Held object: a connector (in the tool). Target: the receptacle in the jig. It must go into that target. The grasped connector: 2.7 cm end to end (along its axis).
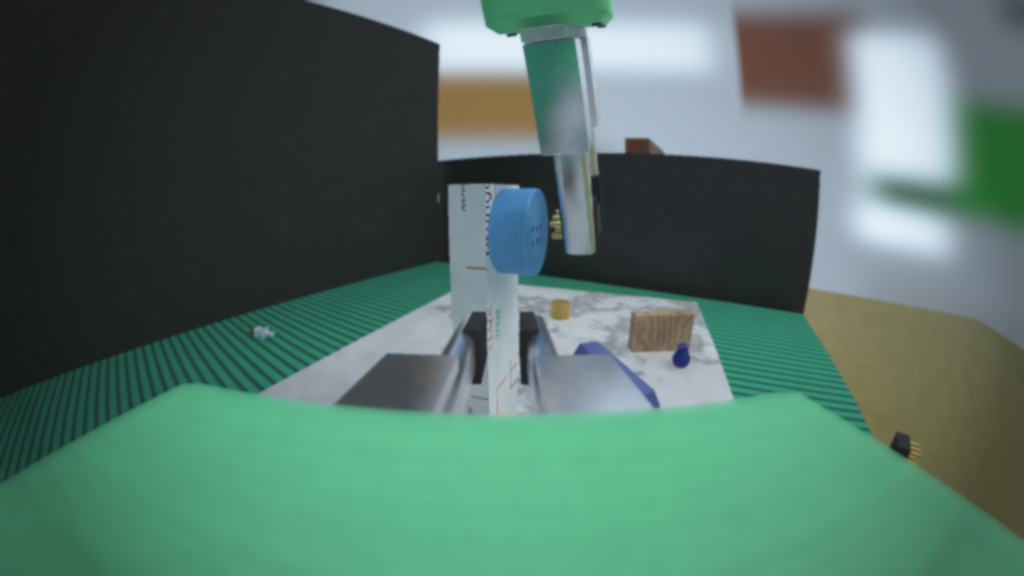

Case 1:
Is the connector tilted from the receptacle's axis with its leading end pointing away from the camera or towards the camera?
Away

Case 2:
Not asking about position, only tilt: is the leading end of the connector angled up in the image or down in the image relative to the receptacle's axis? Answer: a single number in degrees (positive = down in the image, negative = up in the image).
2.7

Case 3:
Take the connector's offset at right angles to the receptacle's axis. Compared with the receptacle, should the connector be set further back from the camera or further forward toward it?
Further forward

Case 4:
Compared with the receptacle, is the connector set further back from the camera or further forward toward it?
Further back

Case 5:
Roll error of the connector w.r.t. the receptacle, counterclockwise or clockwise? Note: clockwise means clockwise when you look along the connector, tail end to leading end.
Counterclockwise

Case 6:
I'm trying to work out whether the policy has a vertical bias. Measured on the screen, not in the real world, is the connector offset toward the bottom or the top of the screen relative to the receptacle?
Top

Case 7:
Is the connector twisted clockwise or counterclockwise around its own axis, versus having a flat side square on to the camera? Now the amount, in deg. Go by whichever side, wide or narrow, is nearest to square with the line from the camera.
28.5 deg counterclockwise
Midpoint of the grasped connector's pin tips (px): (554, 223)
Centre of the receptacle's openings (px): (537, 235)
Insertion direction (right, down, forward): [-0.95, -0.09, 0.31]
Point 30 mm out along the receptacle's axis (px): (587, 238)
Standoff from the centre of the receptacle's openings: 7 mm
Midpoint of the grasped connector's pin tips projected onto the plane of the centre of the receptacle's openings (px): (543, 223)
